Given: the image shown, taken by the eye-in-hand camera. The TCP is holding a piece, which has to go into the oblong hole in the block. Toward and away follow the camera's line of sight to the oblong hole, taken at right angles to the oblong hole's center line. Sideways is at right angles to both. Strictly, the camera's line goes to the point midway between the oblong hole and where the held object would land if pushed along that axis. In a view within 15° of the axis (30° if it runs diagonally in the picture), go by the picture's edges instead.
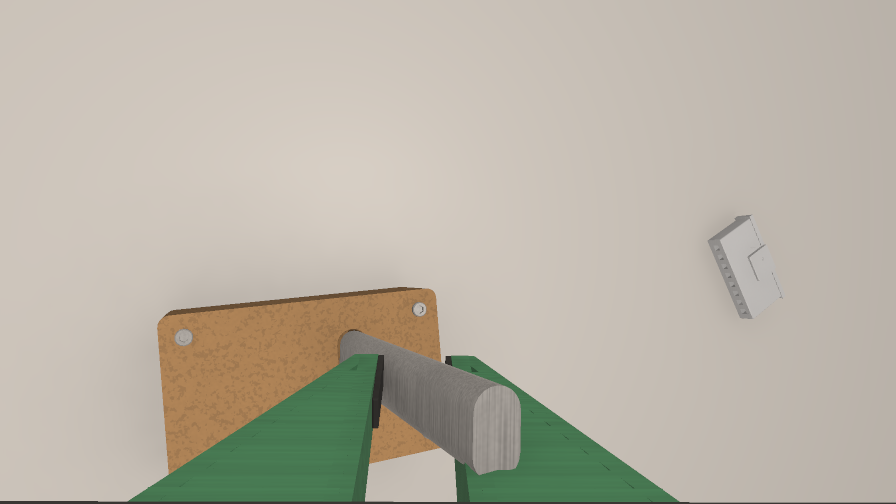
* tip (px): (353, 354)
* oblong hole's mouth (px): (353, 354)
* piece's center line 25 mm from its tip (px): (380, 369)
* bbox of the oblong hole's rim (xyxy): [338, 329, 368, 380]
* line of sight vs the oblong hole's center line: 15°
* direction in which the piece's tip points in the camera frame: [-0.39, 0.04, 0.92]
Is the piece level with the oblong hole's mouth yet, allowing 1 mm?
yes
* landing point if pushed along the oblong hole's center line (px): (353, 354)
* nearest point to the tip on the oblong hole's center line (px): (353, 354)
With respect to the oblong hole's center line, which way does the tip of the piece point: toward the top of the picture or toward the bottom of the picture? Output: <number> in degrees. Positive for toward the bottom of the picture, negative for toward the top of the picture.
0
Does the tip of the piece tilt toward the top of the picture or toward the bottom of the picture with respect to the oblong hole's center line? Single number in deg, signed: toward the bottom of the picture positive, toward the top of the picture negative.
0
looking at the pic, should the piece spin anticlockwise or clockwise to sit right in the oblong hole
anticlockwise
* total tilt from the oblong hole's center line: 0°
